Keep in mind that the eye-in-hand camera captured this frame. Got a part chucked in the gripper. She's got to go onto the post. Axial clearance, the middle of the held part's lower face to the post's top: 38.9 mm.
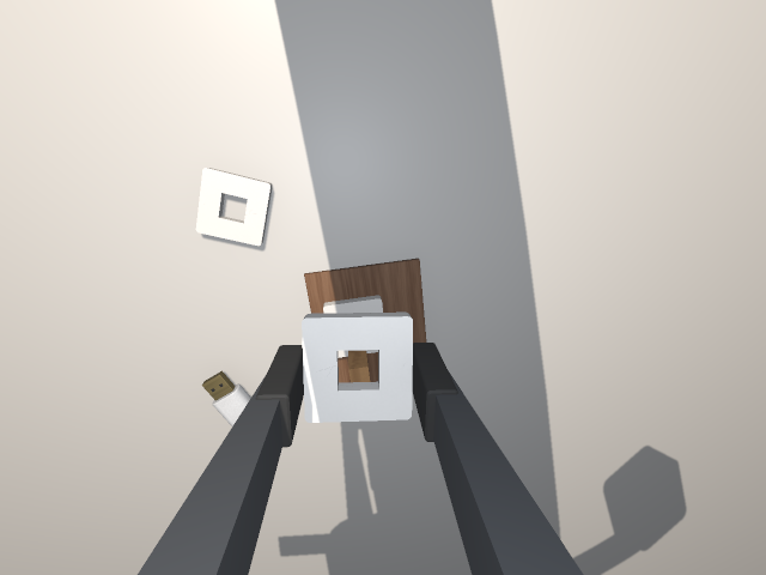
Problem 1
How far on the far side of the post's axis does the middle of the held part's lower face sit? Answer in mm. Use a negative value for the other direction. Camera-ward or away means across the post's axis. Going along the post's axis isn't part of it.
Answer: -28
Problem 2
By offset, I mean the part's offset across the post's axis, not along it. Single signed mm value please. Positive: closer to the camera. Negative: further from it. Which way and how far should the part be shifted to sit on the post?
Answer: -28
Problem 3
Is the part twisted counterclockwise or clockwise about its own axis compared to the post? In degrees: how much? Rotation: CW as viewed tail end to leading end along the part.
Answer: 7° clockwise
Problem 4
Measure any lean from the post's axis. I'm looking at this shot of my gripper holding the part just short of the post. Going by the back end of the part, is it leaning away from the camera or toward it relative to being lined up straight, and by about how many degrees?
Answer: Toward the camera, 9°
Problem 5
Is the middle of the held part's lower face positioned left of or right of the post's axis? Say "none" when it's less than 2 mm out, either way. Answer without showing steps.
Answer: none
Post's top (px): (359,376)
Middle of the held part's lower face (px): (358,363)
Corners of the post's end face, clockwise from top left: (348,369), (368,366), (370,383), (351,386)
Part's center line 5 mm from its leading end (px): (358,369)
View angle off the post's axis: 31°
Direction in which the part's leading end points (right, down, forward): [-0.07, -0.16, 0.99]
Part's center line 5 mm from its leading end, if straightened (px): (359,372)
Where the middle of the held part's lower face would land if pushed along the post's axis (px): (354,314)
